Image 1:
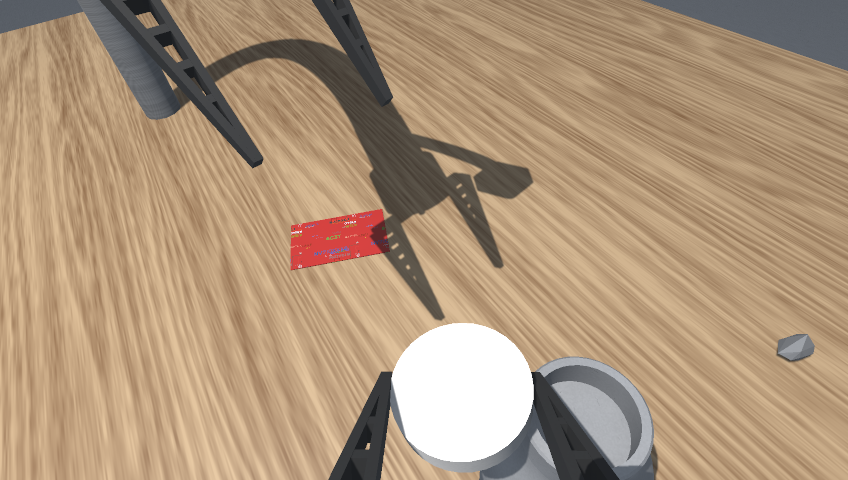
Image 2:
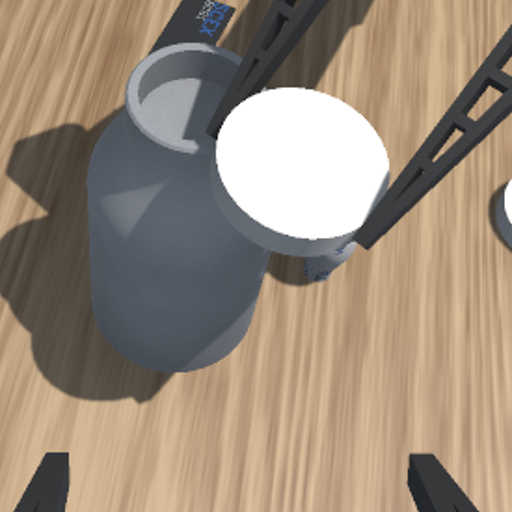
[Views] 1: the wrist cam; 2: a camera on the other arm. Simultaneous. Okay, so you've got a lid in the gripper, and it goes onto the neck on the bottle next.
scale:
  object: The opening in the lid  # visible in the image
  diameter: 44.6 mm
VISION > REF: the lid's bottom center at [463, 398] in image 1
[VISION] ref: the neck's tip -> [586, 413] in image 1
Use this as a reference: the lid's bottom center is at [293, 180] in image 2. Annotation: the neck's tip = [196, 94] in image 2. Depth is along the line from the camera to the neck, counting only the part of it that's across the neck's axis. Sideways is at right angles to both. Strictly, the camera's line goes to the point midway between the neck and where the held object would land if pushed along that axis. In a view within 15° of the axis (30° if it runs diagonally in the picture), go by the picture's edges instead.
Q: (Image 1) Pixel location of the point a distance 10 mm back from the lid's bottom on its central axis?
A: [460, 386]

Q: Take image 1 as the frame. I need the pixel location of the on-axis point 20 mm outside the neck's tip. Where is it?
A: [598, 389]

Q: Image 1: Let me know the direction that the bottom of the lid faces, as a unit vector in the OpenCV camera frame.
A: [0.17, 0.66, 0.73]

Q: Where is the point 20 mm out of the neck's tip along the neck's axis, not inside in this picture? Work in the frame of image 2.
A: [202, 49]

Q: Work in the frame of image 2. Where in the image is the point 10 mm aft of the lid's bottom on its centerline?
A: [302, 162]

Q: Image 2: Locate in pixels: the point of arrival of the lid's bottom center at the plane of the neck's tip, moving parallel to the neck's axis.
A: [292, 185]

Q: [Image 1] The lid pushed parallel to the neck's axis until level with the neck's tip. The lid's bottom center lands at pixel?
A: [463, 401]

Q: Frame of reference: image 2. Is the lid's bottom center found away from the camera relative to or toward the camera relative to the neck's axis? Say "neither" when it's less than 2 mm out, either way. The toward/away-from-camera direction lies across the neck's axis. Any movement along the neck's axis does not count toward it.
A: Toward

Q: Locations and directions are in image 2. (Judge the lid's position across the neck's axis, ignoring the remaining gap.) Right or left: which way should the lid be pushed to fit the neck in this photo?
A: It should be pushed to the left.

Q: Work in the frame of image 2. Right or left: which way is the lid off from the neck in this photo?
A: It's off to the right.

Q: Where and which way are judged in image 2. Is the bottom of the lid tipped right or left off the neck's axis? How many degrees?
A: 4.6° left

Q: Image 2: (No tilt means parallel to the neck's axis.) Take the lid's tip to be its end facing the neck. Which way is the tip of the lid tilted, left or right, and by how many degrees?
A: Left, 4.6 degrees

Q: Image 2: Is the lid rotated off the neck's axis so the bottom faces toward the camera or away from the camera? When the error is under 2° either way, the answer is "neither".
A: Away
